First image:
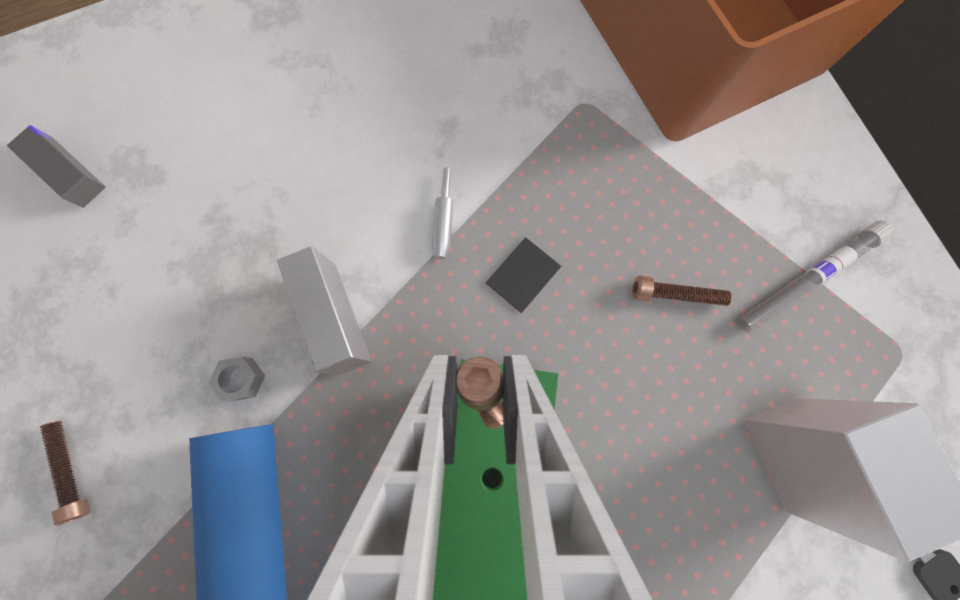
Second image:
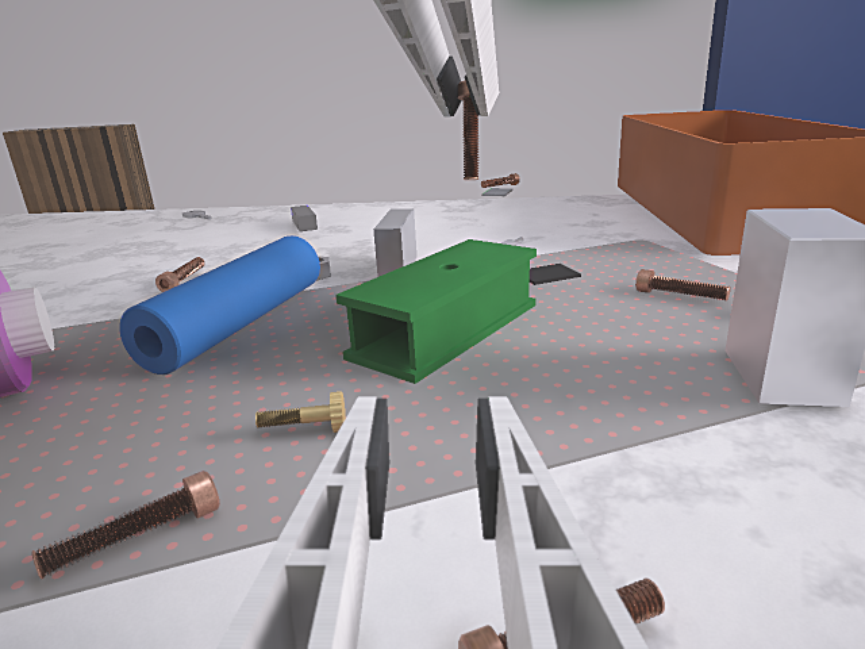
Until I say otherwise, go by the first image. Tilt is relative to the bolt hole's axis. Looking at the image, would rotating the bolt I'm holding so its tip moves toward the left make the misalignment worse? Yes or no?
No

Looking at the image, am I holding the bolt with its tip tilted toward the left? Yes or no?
No

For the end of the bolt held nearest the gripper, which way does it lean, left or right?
left

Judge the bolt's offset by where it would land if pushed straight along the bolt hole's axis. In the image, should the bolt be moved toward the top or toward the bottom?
Bottom

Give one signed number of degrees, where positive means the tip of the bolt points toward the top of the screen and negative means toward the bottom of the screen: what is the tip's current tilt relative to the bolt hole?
-15.3
